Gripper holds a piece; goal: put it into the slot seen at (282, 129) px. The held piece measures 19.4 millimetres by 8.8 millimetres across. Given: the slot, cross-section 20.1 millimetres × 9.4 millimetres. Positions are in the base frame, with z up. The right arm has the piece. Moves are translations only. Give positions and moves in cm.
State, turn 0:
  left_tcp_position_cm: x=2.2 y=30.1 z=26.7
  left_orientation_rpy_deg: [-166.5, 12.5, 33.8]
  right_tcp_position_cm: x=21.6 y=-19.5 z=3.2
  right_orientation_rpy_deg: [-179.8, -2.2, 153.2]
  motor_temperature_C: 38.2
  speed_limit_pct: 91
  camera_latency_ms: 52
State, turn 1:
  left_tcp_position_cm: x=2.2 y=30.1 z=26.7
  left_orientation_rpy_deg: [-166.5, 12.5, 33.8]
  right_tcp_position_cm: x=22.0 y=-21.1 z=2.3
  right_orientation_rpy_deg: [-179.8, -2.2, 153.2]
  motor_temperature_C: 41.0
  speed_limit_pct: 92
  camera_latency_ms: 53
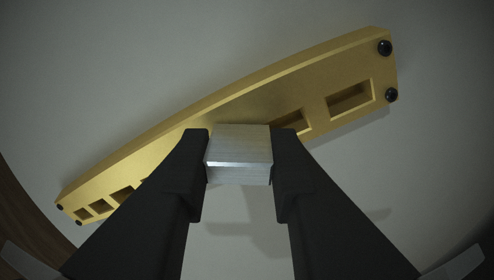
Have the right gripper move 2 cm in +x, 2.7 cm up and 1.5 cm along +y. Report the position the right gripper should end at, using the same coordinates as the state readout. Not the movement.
x=24.0 y=-19.6 z=5.0
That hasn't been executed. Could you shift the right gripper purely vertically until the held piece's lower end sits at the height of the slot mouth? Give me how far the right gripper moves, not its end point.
x=0.0 y=0.0 z=-0.1
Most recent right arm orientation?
[-179.8, -2.2, 153.2]
